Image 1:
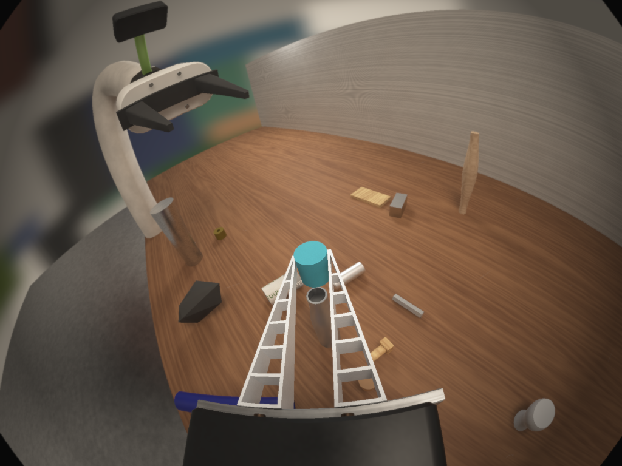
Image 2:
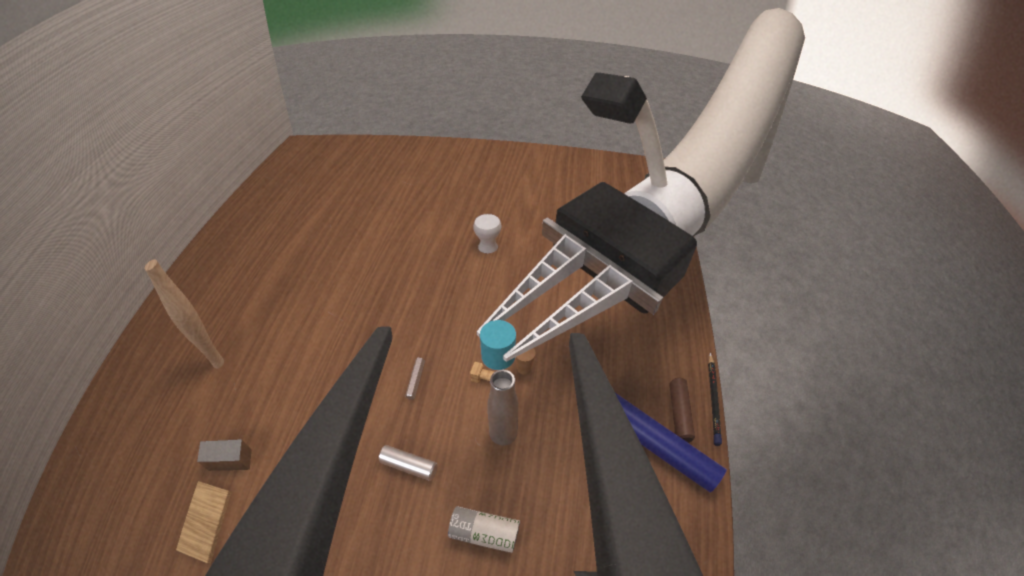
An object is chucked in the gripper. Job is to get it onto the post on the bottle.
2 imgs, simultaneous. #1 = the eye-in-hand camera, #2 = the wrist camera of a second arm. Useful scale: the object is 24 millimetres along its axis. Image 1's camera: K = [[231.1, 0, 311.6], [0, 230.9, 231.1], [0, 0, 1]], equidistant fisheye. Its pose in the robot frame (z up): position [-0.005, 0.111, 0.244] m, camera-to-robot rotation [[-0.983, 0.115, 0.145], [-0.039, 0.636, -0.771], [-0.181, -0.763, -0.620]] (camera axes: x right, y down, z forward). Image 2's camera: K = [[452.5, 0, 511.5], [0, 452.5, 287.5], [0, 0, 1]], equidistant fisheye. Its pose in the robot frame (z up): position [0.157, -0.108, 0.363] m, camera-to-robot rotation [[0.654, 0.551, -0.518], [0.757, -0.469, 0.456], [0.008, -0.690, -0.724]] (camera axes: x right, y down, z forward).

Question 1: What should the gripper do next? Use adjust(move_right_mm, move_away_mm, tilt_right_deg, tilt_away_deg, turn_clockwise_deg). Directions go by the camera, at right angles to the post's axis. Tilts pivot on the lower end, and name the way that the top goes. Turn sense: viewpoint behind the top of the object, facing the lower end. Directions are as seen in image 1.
adjust(-3.8, 0.9, 0, 0, 0)
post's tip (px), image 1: x=316, y=294
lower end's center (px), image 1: x=316, y=275
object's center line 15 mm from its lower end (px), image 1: x=312, y=262
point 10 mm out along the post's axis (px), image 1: x=314, y=287
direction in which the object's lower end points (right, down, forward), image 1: [0.18, 0.76, 0.62]
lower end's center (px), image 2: x=498, y=356
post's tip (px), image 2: x=502, y=379
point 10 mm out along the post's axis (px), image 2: x=502, y=372
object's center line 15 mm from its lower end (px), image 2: x=498, y=342
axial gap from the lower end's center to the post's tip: 25 mm
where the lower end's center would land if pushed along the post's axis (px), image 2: x=498, y=376
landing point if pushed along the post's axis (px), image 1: x=321, y=294
